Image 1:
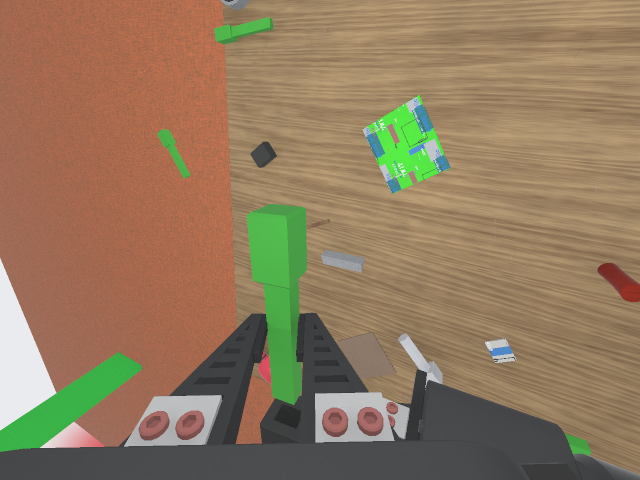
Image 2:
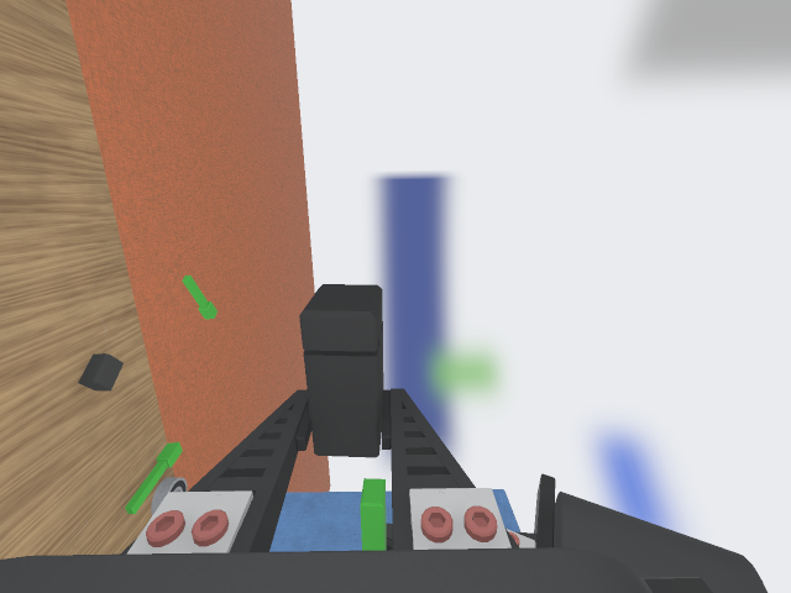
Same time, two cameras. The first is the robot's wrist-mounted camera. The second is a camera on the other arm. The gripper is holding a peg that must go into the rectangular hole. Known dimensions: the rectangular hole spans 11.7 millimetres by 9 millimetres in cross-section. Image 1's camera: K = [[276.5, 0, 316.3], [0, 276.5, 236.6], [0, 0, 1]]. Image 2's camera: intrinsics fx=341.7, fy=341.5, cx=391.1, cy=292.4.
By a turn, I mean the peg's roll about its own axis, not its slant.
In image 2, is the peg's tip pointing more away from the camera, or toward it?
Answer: toward
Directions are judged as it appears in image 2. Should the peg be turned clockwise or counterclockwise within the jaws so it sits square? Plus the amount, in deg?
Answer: clockwise, 23°
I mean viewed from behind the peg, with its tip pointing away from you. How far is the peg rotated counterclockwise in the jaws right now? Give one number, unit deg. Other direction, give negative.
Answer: -23
